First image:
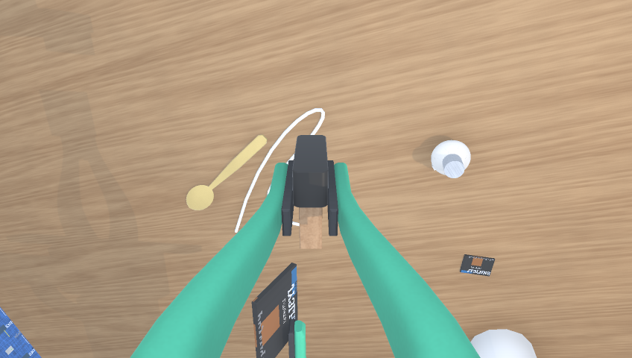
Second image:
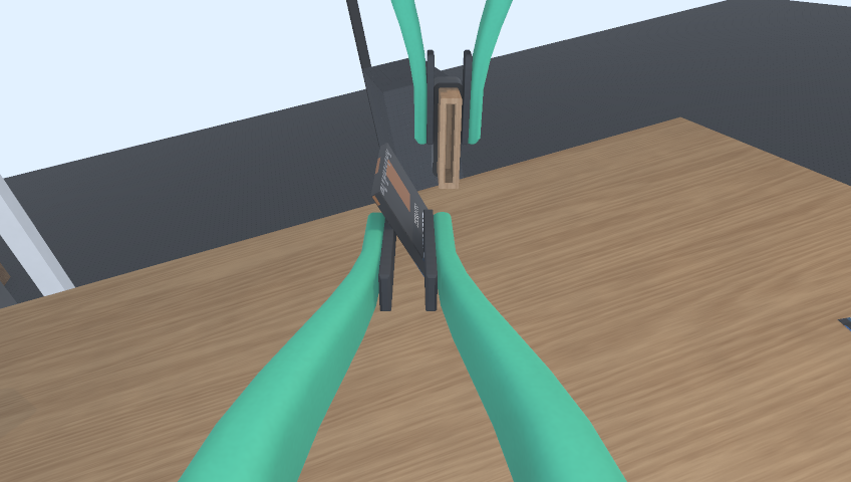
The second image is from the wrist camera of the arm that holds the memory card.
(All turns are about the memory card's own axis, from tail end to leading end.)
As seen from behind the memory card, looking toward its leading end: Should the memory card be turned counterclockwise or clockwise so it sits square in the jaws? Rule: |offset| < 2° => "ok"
Clockwise
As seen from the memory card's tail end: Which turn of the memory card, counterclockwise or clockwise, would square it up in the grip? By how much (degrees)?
Clockwise, 29°
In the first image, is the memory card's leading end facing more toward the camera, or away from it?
Toward
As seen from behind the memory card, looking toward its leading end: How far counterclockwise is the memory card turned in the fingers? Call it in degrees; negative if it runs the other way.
29
